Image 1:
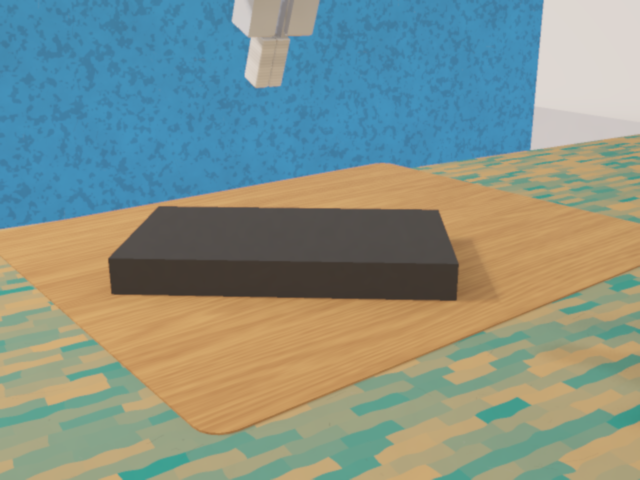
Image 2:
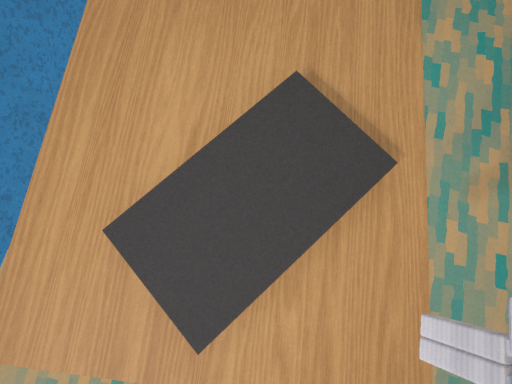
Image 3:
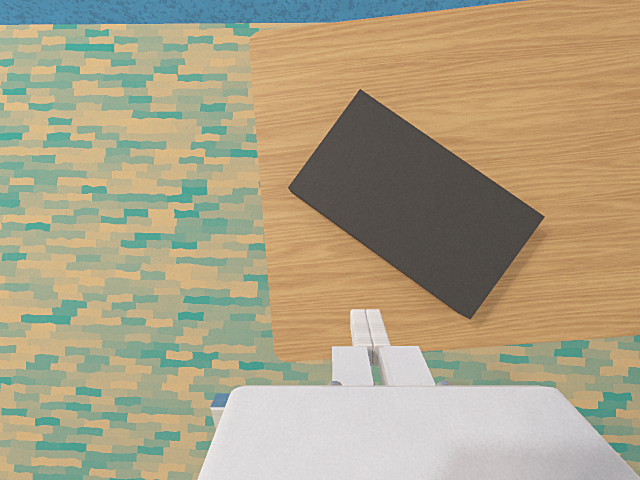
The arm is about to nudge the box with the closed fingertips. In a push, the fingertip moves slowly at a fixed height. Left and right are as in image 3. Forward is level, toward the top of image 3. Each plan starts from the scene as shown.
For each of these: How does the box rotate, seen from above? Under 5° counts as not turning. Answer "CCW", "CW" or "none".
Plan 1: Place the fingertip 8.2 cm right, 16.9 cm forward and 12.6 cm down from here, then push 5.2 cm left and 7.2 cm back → CCW
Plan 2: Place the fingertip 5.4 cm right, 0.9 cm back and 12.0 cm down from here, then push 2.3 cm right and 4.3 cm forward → CCW
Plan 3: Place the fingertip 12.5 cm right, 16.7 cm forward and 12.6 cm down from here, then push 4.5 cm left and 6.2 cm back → none
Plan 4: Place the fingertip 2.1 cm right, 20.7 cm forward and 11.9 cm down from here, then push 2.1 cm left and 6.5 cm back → CCW
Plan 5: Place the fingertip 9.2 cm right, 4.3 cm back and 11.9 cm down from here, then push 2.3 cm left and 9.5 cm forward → CCW
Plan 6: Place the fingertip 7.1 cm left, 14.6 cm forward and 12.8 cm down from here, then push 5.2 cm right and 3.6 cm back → none
